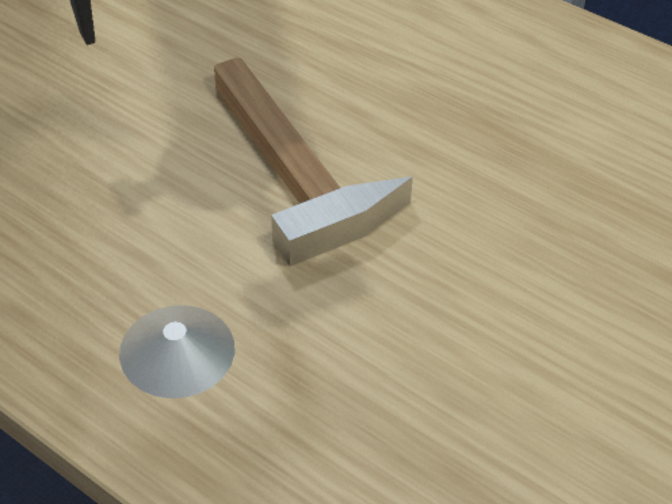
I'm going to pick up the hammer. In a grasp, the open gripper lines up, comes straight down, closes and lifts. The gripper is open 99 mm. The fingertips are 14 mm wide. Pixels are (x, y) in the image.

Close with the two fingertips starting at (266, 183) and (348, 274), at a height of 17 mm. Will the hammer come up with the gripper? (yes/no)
yes
